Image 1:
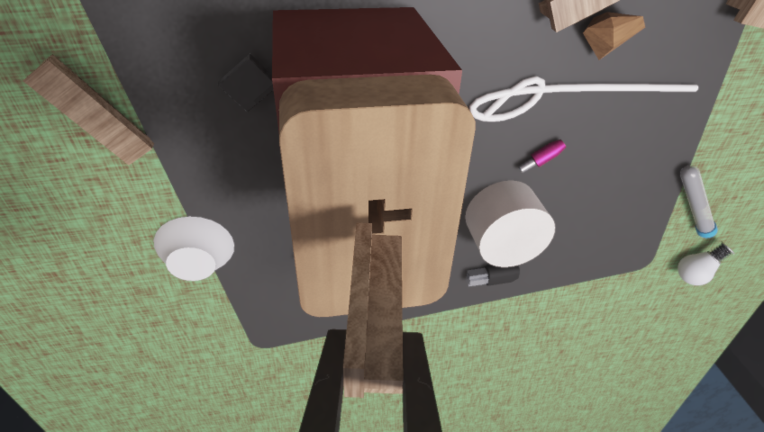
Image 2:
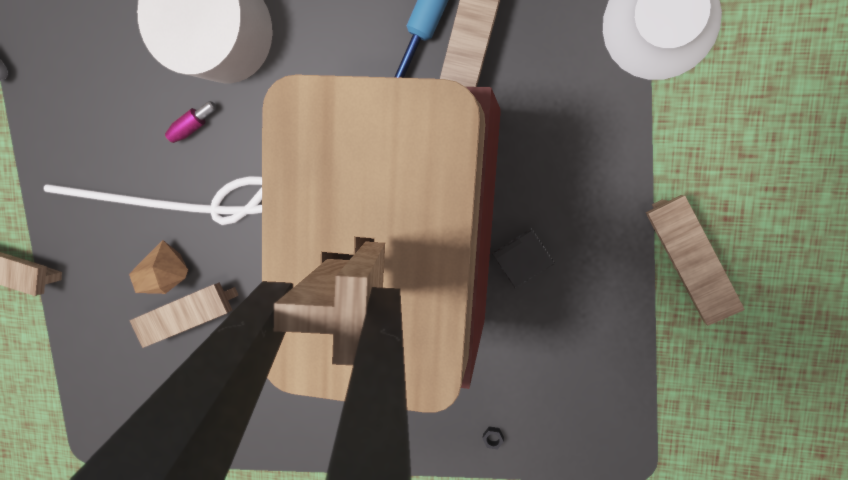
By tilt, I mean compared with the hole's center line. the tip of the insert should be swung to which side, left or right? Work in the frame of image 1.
left
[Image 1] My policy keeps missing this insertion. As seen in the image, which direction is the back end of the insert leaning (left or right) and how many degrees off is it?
Left, 12 degrees
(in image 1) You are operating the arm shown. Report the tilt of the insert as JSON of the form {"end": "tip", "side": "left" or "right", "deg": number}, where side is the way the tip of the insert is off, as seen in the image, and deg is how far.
{"end": "tip", "side": "right", "deg": 12}
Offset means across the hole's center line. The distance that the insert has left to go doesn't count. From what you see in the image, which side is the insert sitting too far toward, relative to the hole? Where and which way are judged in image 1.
The left
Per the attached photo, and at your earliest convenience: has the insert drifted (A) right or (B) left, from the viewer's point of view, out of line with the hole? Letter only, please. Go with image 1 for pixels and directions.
B
